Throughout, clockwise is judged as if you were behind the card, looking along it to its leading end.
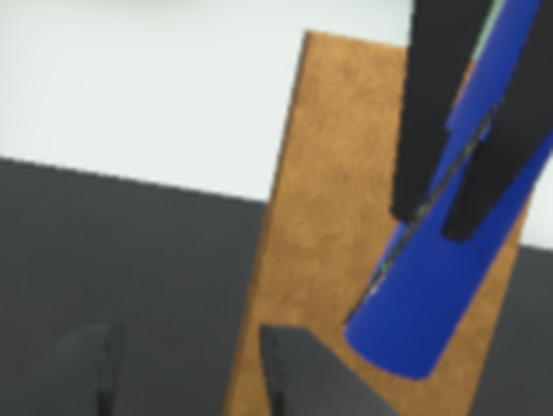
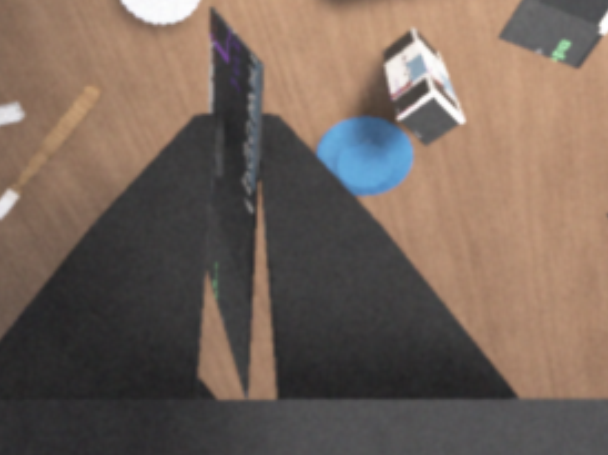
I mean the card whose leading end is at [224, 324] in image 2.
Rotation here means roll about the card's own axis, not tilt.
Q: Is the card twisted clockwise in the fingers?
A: No
